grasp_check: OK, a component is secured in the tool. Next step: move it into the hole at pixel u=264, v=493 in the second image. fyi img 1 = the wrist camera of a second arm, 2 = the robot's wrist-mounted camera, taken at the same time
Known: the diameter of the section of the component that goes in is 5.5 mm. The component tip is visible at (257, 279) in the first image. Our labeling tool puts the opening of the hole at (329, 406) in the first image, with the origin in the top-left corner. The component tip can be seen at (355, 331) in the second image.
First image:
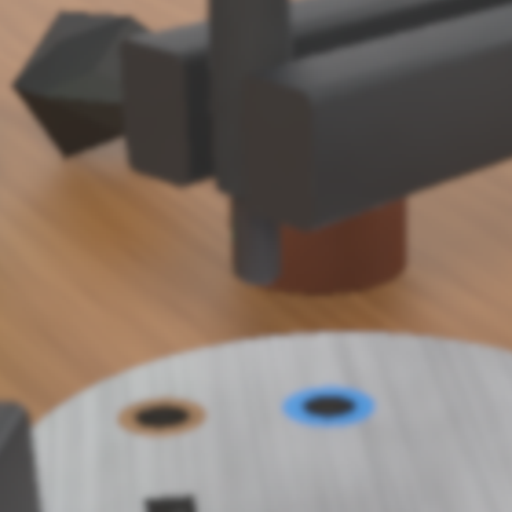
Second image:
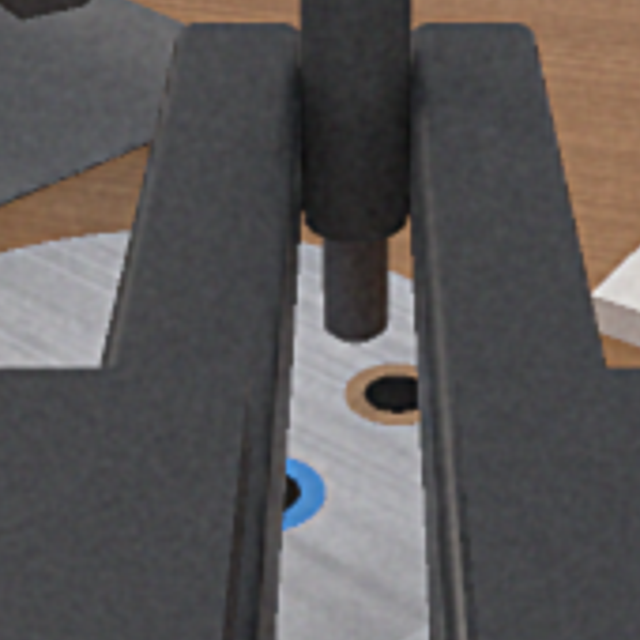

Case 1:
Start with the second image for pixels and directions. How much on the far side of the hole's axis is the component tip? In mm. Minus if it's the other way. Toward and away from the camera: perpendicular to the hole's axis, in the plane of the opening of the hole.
+3
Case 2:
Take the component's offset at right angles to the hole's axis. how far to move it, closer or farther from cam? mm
closer, 3 mm
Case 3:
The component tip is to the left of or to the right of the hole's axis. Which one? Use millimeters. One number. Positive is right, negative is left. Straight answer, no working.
+8
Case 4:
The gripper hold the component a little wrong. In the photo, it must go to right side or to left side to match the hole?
Left side
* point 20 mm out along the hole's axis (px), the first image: (326, 241)
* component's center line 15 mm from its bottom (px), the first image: (253, 150)
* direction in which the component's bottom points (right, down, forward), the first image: [-0.04, 0.91, 0.42]
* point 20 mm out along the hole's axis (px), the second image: (259, 291)
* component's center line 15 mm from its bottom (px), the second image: (355, 173)
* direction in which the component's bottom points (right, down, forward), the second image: [0.00, 0.92, 0.39]
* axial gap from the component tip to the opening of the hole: 14 mm
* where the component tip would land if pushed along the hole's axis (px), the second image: (356, 470)
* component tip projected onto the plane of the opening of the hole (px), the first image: (261, 394)
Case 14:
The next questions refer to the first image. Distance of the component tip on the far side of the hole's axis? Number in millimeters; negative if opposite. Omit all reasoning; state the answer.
+4
